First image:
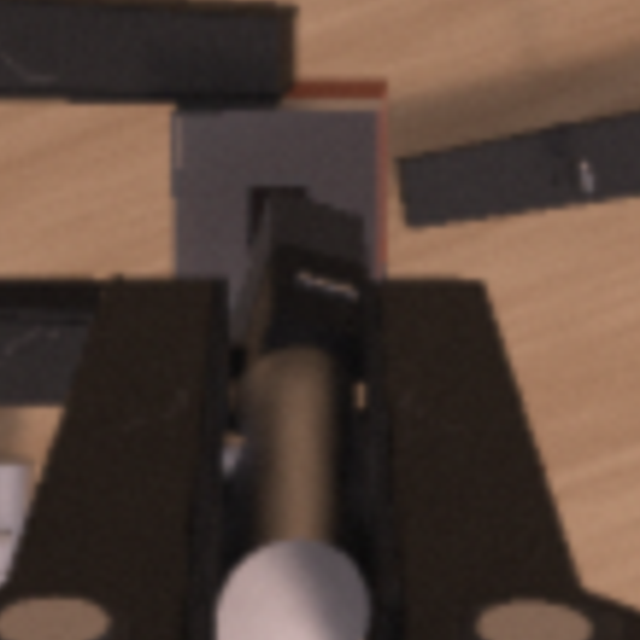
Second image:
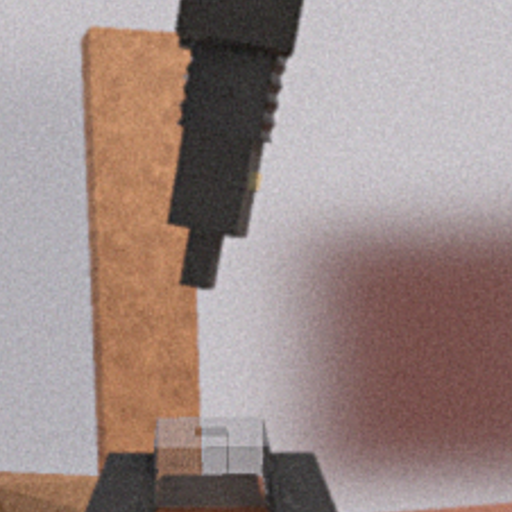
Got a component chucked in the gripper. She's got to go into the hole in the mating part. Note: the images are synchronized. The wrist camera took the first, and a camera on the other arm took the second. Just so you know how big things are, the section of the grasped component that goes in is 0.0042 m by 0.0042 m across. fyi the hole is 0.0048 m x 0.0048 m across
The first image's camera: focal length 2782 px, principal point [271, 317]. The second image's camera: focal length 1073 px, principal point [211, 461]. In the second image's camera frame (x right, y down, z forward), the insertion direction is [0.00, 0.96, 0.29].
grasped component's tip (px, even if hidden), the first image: [295, 232]
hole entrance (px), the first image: [278, 217]
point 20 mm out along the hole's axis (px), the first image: [266, 258]
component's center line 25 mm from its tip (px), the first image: [294, 366]
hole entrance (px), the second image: [210, 431]
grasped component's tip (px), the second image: [196, 286]
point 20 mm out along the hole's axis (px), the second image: [210, 296]
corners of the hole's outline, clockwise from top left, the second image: [194, 427], [226, 426], [227, 435], [194, 435]
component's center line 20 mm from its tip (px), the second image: [222, 144]
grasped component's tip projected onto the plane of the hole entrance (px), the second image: [197, 427]
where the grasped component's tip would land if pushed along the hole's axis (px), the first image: [305, 192]

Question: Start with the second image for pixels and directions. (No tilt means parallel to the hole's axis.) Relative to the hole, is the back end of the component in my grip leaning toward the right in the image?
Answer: Yes

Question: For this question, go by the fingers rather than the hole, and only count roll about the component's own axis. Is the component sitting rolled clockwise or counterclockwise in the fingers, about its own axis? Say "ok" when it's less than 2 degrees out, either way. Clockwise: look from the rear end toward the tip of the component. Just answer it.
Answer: clockwise

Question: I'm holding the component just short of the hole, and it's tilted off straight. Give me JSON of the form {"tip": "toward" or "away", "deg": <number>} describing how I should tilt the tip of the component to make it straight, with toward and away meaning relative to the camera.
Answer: {"tip": "away", "deg": 2}

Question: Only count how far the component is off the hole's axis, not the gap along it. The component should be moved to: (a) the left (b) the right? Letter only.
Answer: b

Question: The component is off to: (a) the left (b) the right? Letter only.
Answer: a

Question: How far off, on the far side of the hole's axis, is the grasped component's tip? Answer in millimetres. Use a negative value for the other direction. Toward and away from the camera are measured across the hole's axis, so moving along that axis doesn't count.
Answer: 2.1

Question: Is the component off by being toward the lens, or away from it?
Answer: Away from the lens, 2.1 mm.
